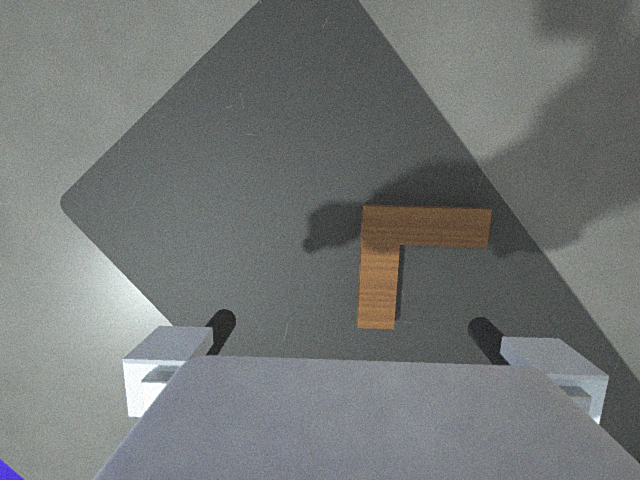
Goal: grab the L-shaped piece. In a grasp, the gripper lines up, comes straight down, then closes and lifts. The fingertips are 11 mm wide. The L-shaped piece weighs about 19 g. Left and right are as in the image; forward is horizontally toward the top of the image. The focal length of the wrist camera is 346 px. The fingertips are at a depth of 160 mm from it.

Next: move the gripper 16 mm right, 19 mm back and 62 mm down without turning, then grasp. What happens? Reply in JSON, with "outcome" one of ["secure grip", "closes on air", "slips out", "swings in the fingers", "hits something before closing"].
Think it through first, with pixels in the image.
Open fingertips: [288, 305] and [452, 310]
Their height above the table: 6 mm
Way in: clear.
The fingers overlap it by 4 mm from their tips.
Width at the pads: 22 mm
Once gripped, the pads press on it head-on.
Weight: about 19 g
Center of mass: [403, 251], 41 mm horizontally from the middle of where it's gripped
The pads can hold that.
Answer: {"outcome": "secure grip"}

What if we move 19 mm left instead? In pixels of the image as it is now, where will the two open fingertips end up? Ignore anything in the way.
[197, 319] and [425, 326]

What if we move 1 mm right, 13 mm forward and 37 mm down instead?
[255, 270] and [446, 275]
